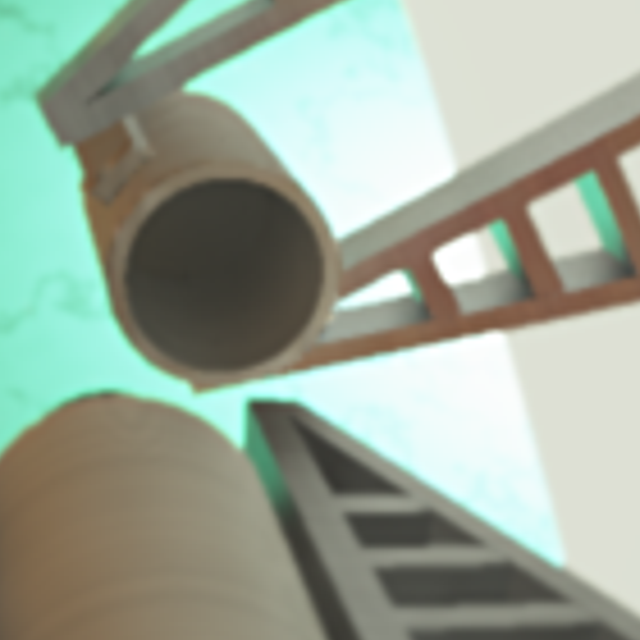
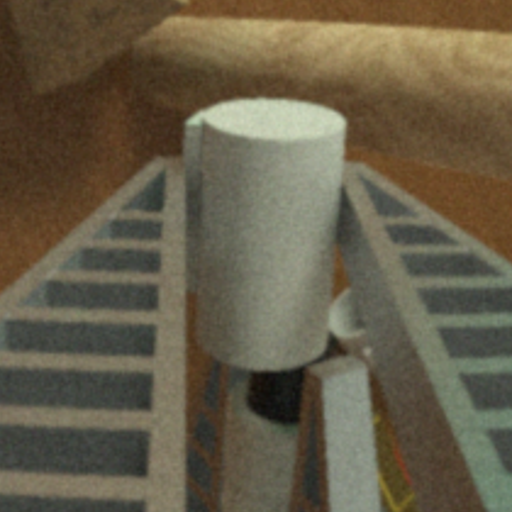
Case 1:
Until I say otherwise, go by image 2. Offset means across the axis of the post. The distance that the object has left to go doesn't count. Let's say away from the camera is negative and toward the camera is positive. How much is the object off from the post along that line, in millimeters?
+16 mm
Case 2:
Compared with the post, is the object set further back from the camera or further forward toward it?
Further forward
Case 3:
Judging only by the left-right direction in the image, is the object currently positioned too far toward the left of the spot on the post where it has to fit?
Yes
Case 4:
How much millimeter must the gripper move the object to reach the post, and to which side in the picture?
5 mm to the right
